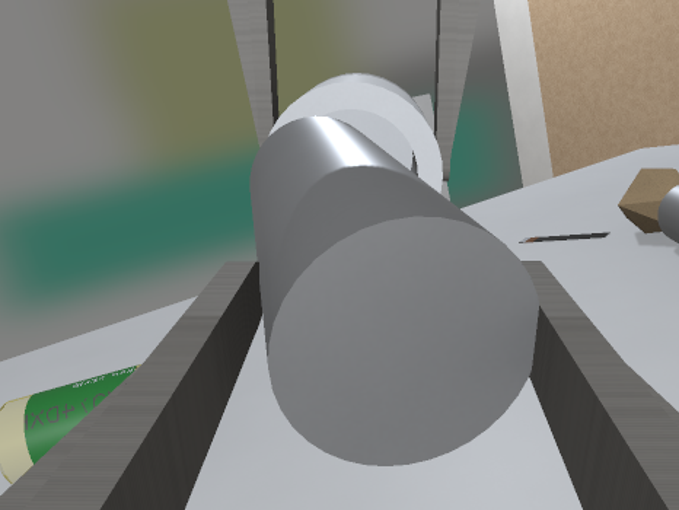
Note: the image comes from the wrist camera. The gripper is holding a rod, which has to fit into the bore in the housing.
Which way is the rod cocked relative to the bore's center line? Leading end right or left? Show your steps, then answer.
Leading end at (318, 185)
50 mm back along its center line: (358, 257)
If it were straight, that would be at (285, 258)
The difference has a component of 71.7 px right
At about 6.26 px/mm, that's 71.7 / 6.26 = 11.5 mm
Its back end leans asin(11.5 / 50) = 13° that way, so its leading end points left
=> left
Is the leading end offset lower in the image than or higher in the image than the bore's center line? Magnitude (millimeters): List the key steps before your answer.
Leading end at (318, 185), bore at (352, 177)
Gap along the axis ≈ 13.2 mm
Pushed straight in, it lands at (323, 173)
Its miss has a component of 3.9 px toward the top of the picture
Scale that way ≈ 3.86 px/mm
Offset = 3.9 / 3.86 = 1.0 mm
=> 1.0 mm higher
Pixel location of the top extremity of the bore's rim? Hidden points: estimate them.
(351, 109)
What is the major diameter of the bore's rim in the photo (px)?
132
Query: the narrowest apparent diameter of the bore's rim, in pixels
129
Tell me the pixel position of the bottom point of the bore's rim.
(353, 239)
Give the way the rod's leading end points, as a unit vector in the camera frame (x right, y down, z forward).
[-0.21, -0.39, 0.90]
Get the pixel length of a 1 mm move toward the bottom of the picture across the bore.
3.8
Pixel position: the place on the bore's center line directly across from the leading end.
(349, 189)
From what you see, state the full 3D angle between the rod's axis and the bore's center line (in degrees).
13
